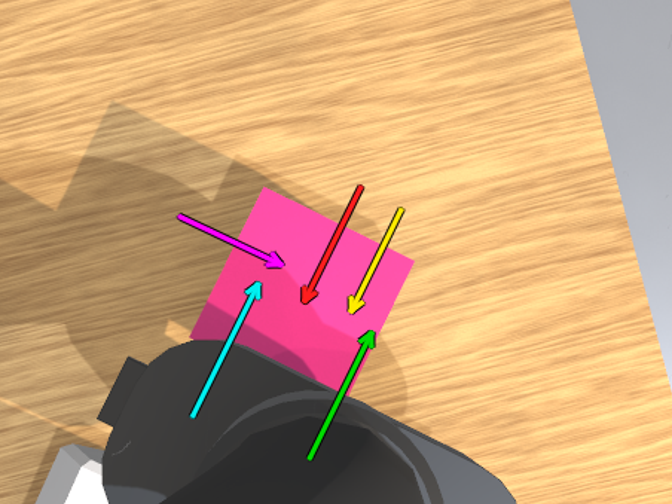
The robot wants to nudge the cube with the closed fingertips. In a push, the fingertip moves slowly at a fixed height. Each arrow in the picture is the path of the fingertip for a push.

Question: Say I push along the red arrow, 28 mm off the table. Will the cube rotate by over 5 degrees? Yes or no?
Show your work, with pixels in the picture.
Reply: The push goes from (360, 187) to (304, 301).
In the picture, it goes mostly down.
The center of mass is at (302, 301).
The push's line passes through the center of mass.
Pushing down, through the center of mass, slides it with almost no turn.
Answer: No
